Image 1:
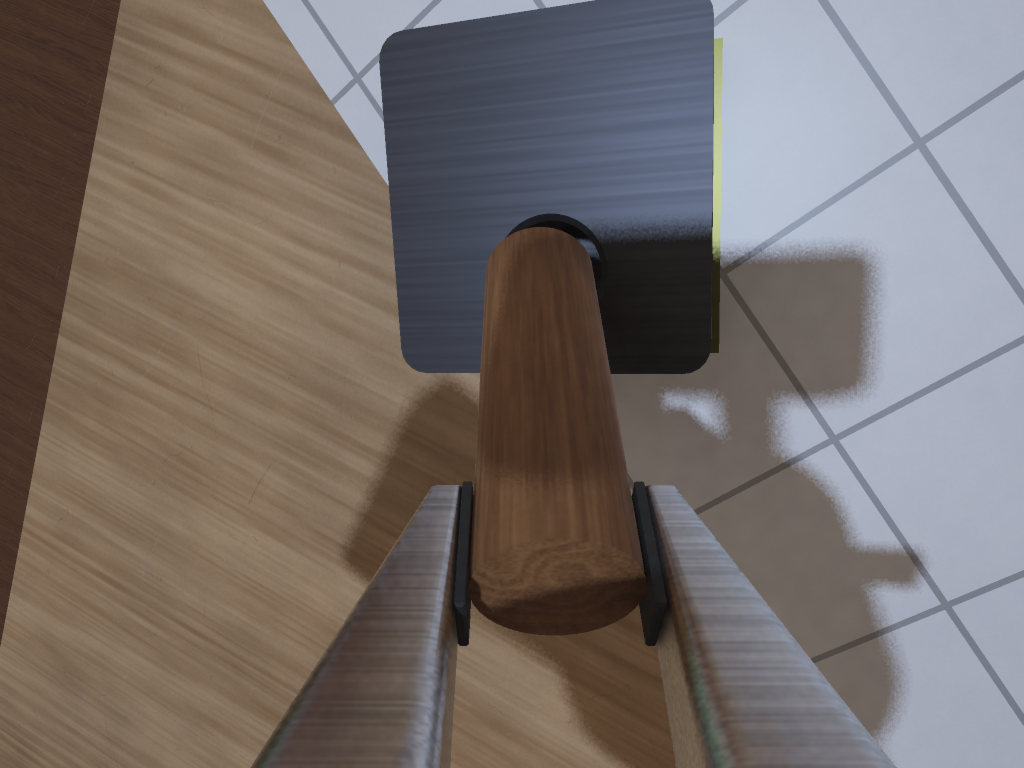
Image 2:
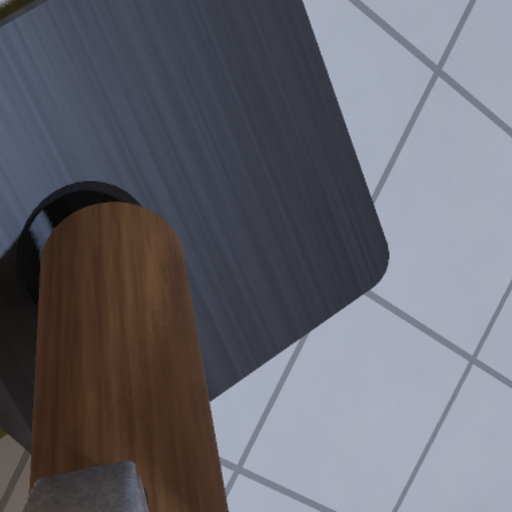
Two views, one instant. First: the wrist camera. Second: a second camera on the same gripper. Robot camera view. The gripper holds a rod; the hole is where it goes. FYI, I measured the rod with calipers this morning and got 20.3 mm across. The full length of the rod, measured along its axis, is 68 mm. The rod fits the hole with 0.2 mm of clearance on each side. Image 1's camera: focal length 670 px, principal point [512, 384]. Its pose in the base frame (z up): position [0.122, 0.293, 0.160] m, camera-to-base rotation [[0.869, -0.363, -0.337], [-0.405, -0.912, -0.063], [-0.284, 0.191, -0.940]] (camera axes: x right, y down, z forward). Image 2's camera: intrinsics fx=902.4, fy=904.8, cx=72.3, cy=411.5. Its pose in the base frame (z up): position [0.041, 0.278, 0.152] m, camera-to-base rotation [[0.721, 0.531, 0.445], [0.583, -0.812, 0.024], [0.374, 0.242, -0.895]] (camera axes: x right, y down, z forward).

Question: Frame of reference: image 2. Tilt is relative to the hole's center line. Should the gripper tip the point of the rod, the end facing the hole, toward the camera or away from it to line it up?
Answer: Toward the camera
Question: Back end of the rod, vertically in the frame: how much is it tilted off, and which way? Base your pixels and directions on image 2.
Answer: 31°, down
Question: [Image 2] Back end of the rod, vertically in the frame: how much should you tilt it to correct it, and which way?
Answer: 31°, up
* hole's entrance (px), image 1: [549, 272]
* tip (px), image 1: [539, 275]
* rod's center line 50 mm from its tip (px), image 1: [550, 474]
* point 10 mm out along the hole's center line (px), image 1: [537, 274]
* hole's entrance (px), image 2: [89, 261]
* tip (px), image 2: [112, 267]
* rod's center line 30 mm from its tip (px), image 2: [120, 405]
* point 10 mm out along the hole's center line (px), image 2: [117, 267]
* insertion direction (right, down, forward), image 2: [-0.37, -0.24, 0.90]
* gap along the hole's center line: 9 mm
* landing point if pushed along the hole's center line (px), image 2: [88, 261]
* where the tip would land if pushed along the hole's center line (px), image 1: [549, 273]
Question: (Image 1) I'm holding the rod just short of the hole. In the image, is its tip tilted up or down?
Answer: Up
